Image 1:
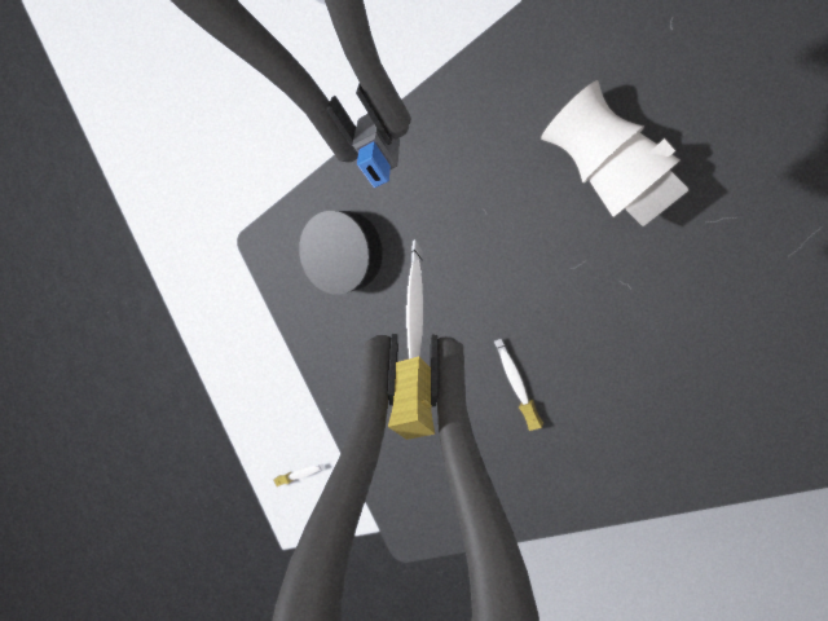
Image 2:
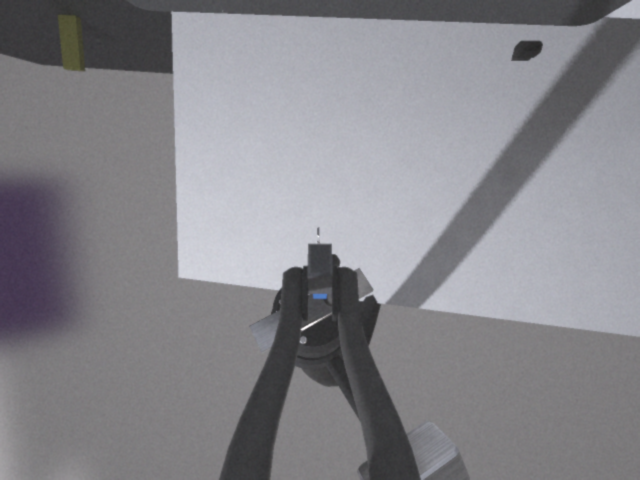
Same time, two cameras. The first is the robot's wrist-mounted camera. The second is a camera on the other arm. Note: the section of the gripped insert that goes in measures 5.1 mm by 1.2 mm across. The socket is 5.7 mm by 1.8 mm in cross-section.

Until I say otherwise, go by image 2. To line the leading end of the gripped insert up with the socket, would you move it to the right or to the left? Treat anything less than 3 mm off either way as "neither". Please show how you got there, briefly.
Tip at (318, 231), socket at (319, 287)
Gap along the axis ≈ 2.8 mm
Pushed straight in, it lands at (318, 228)
Its miss has a component of 1.5 px to the left
Scale that way ≈ 2.52 px/mm
Offset = 1.5 / 2.52 = 0.6 mm
So: neither
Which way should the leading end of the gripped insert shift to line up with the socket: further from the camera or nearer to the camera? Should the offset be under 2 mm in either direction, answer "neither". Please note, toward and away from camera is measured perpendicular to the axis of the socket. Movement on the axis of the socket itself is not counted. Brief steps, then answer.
Image 2: tip at (318, 231), socket at (319, 287)
Image 1: tip at (417, 245), socket at (373, 173)
Let g be the gap along the axis, d the offset away from image 2's camera, and s the offset to the right in image 2
s ≈ -0.6 mm
In image 2 it looks -23.6 mm out along the axis: 0.39 g - 0.92 d - 0.01 s = -23.6
In image 1 it looks 18.8 mm out along the axis: 0.57 g + 0.63 d - 0.52 s = 18.8
Solving: g = 2.8 mm, d = 26.8 mm
So: nearer
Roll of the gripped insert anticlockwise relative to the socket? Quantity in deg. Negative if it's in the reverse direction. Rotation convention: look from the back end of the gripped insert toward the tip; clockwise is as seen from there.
1
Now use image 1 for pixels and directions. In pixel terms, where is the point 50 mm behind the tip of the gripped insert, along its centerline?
(413, 388)
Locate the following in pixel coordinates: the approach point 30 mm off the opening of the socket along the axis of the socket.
(362, 250)
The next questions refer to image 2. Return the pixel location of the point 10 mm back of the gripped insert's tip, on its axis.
(318, 243)
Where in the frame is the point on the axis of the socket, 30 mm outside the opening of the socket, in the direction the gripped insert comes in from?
(319, 313)
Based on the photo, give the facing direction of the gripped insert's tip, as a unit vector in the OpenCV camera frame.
[0.00, -0.51, -0.86]
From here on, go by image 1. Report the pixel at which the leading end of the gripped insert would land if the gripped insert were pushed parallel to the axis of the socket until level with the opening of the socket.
(417, 239)
